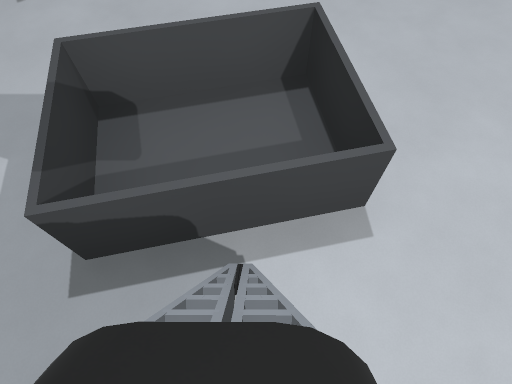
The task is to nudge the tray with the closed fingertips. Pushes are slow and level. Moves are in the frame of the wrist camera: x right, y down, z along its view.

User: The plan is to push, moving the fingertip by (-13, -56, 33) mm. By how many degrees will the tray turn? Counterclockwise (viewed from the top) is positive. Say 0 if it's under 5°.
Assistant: 0

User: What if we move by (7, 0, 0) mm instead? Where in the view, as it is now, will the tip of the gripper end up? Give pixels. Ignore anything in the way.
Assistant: (255, 268)
